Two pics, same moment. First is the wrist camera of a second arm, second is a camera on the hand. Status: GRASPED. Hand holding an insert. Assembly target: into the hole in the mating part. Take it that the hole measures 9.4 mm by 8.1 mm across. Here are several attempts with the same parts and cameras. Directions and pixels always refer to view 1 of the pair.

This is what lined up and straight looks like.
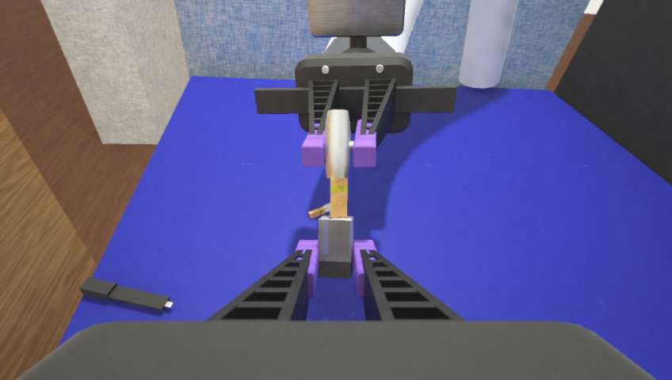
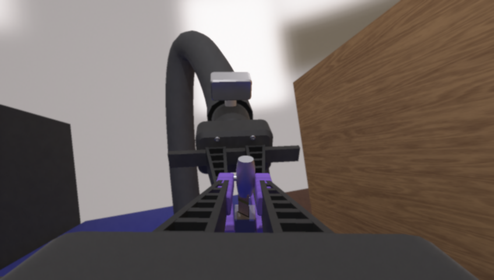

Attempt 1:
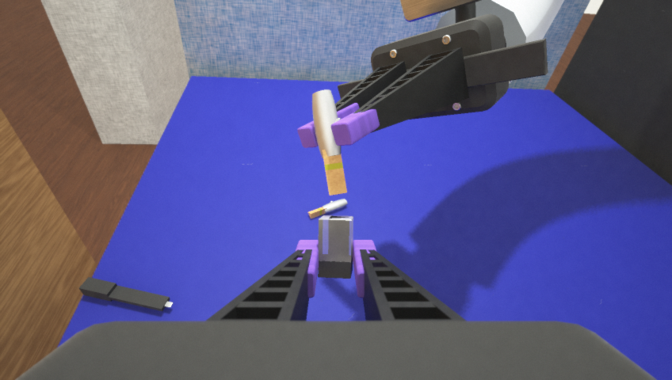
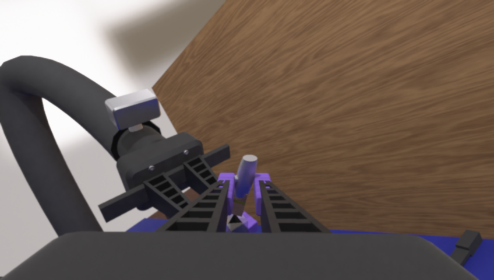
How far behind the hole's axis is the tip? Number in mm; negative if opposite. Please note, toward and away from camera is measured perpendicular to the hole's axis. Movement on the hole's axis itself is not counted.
2.3
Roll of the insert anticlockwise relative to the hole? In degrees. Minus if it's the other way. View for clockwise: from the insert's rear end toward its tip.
-16
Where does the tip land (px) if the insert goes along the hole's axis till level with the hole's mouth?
[337, 216]

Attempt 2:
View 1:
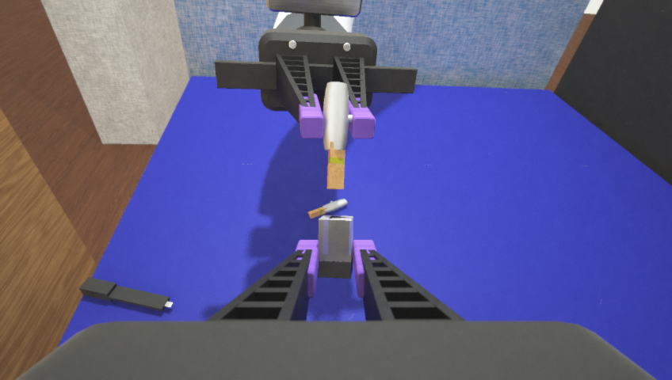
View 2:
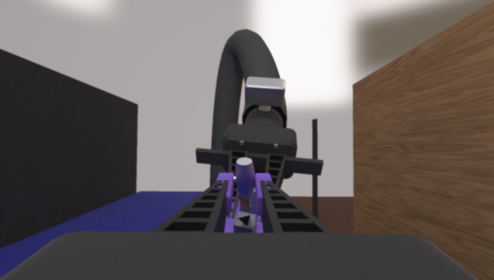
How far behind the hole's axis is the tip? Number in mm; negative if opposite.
0.3
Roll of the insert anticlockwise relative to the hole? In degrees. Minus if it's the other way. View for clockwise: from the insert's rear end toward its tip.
14
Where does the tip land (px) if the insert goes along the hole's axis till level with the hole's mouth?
[332, 217]
